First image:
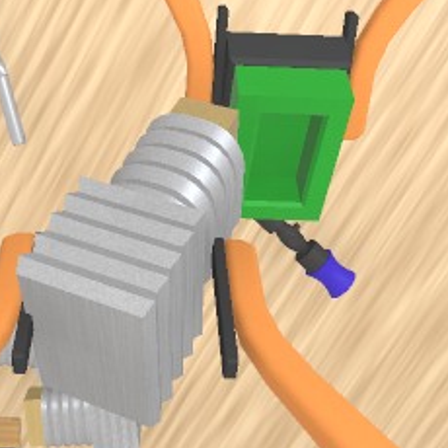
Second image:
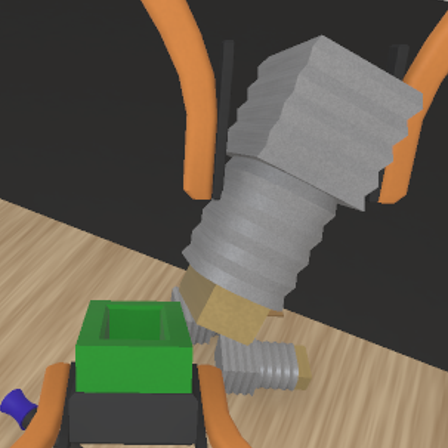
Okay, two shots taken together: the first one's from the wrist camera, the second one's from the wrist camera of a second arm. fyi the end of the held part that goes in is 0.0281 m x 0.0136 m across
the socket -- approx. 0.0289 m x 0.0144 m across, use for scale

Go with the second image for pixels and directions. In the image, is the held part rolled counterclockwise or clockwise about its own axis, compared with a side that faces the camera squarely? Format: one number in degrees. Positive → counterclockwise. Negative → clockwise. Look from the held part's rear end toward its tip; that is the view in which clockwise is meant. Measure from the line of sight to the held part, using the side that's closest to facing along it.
19
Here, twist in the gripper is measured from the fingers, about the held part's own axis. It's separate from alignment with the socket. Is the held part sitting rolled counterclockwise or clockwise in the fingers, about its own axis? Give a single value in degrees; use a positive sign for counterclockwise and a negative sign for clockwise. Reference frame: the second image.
5
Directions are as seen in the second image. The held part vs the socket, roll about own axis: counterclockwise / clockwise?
Counterclockwise
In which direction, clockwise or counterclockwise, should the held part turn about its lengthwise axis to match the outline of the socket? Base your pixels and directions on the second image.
Clockwise
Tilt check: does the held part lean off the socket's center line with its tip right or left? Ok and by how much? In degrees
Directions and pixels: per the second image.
24° left
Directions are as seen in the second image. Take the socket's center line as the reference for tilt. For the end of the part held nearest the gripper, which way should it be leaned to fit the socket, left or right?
left
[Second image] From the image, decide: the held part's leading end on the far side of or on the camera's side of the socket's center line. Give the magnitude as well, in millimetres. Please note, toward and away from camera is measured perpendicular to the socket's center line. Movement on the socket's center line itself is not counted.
5.1 mm to the camera's side
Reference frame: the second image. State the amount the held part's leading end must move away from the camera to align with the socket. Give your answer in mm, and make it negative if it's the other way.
5.1
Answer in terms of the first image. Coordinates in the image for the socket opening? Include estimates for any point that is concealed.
(282, 163)
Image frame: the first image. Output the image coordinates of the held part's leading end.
(209, 150)
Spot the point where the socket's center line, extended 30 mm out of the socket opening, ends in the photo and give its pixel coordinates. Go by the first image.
(299, 260)
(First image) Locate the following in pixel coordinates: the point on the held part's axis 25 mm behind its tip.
(166, 221)
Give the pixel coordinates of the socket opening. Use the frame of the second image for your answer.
(134, 320)
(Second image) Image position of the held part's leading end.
(210, 316)
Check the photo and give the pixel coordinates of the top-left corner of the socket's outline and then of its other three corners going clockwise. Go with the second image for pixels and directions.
(109, 305), (160, 306), (165, 338), (103, 337)
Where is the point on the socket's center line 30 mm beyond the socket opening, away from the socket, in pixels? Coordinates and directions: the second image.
(136, 200)
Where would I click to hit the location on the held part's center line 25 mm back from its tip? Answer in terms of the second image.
(259, 222)
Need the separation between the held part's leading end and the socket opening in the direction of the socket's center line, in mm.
3.3
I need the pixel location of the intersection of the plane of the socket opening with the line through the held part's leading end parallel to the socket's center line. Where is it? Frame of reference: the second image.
(209, 329)
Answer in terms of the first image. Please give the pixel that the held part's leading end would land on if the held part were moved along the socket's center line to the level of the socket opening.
(209, 140)
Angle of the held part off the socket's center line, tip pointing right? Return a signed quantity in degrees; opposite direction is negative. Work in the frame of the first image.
23
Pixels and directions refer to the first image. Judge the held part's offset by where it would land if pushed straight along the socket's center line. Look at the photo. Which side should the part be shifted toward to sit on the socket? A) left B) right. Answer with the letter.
B
